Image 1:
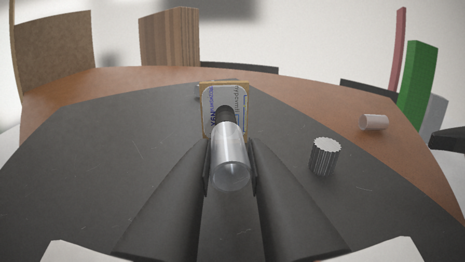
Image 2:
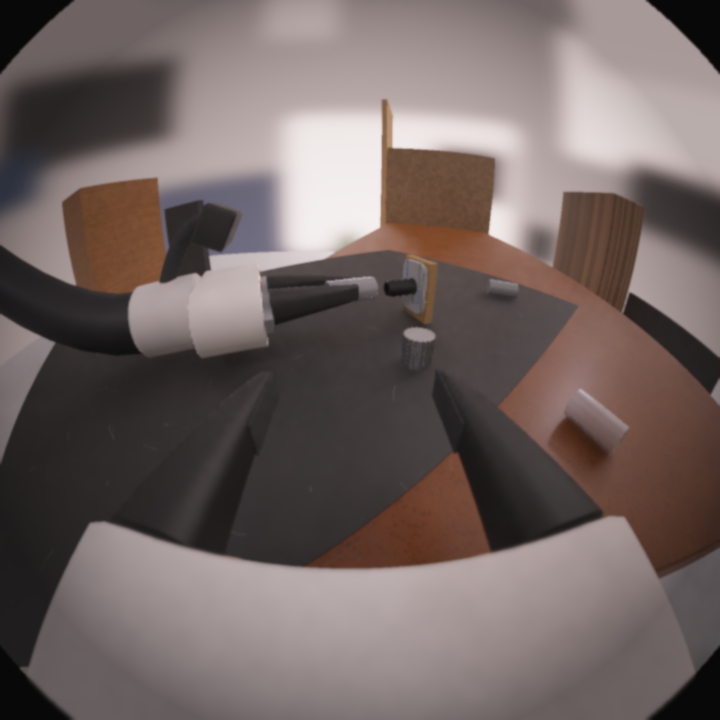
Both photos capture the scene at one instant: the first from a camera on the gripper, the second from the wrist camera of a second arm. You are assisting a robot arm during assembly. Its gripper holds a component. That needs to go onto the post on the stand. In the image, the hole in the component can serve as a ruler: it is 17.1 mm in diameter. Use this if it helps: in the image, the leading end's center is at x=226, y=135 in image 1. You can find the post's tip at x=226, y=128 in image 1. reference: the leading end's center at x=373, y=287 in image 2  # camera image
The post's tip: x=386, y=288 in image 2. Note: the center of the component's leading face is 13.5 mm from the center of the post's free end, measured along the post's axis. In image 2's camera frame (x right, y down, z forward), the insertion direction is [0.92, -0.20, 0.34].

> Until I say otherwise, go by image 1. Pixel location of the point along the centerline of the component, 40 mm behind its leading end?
x=231, y=175
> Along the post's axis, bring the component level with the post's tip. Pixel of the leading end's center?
x=225, y=126
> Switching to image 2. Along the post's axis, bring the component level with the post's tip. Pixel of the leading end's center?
x=386, y=286
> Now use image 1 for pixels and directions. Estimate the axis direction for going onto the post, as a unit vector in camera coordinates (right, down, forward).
[-0.07, -0.46, 0.89]
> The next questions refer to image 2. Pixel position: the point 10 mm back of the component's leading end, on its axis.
x=362, y=289
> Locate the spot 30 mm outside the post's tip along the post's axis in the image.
x=356, y=292
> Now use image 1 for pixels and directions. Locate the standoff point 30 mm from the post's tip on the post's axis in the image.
x=228, y=152
